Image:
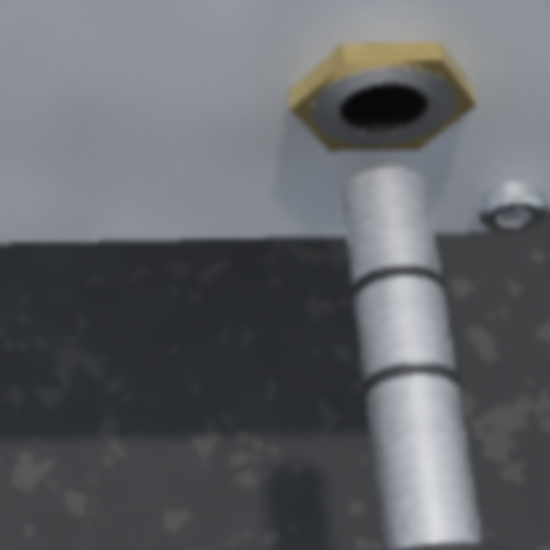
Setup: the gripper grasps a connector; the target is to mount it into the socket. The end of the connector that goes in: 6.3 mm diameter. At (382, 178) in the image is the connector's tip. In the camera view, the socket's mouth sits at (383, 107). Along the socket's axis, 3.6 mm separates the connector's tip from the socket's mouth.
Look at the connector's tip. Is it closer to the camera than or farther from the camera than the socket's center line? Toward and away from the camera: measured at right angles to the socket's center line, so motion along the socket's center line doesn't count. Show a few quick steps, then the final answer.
Tip at (382, 178), socket at (383, 107)
Gap along the axis ≈ 3.6 mm
Pushed straight in, it lands at (377, 138)
Its miss has a component of 30.5 px farther from the camera
Scale that way ≈ 7.11 px/mm
Offset = 30.5 / 7.11 = 4.3 mm
Final answer: farther
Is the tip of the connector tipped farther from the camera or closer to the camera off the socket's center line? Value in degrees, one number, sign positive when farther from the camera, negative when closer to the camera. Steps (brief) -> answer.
Tip at (382, 178)
20 mm back along its center line: (417, 428)
If it were straight, that would be at (414, 428)
The difference has a component of 0.2 px farther from the camera
At about 5.75 px/mm, that's 0.2 / 5.75 = 0.0 mm
Its back end leans asin(0.0 / 20) = 0° that way
Final answer: 0
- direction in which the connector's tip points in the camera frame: [-0.02, -0.81, 0.58]
